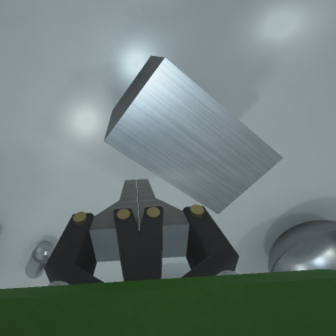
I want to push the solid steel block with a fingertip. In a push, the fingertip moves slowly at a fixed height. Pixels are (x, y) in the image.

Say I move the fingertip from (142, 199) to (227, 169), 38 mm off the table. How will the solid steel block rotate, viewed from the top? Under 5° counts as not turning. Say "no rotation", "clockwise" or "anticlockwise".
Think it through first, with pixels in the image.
In the image, it goes mostly right.
The center of mass is at (182, 129).
The push's line passes below the center of mass.
Pushing right, below the center of mass, turns it counterclockwise.
Answer: anticlockwise
